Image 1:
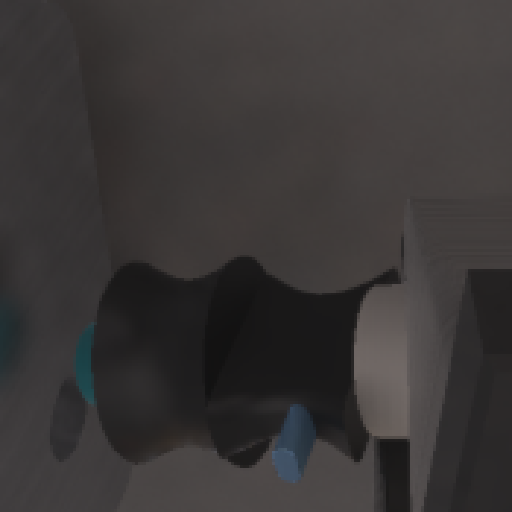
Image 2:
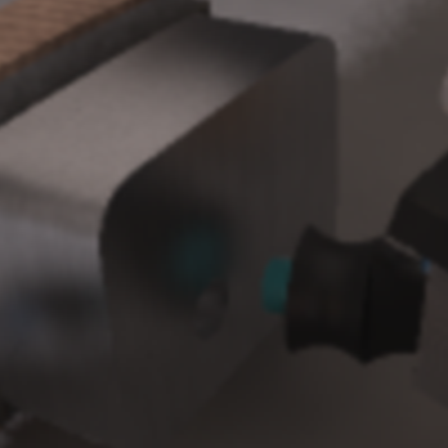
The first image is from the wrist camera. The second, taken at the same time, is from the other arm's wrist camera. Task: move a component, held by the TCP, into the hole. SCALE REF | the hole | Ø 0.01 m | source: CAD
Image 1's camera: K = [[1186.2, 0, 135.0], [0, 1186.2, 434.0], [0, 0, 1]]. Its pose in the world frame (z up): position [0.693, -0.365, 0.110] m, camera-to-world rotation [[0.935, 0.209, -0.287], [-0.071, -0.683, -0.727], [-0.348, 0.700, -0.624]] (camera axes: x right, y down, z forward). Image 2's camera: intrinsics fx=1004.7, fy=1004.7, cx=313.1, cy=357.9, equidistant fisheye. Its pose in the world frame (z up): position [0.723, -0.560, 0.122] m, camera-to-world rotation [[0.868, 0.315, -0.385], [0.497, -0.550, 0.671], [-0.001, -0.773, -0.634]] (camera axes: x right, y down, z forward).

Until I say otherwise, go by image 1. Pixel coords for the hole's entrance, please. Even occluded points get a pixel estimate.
(68, 417)

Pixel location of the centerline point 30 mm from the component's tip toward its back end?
(376, 361)

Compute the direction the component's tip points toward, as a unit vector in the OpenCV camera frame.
[-0.88, -0.02, 0.47]

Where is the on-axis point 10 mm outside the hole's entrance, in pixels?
(152, 434)

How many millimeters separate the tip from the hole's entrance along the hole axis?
4.8 mm

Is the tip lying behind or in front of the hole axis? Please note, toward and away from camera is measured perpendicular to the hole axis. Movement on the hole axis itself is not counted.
in front

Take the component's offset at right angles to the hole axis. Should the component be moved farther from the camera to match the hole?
Yes

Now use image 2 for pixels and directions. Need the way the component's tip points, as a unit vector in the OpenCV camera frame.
[-0.97, -0.16, 0.19]

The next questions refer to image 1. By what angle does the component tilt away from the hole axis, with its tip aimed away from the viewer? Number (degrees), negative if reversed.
9.6

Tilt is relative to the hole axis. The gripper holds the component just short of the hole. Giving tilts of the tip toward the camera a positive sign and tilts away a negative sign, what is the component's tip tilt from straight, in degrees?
-9.6°

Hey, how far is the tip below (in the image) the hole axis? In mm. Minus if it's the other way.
-6.3

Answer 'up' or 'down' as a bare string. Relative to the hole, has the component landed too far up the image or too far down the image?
up

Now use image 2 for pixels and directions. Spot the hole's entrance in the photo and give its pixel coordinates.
(211, 310)

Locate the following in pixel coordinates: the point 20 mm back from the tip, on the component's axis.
(392, 302)

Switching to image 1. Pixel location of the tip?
(95, 363)

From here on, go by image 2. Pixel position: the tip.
(269, 284)

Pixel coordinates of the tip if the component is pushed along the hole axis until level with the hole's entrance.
(243, 276)

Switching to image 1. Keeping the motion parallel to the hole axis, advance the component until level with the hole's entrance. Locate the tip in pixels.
(53, 356)

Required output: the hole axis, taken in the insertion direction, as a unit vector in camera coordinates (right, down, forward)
[-0.93, -0.18, 0.32]

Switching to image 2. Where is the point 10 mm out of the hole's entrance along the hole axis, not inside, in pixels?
(267, 328)
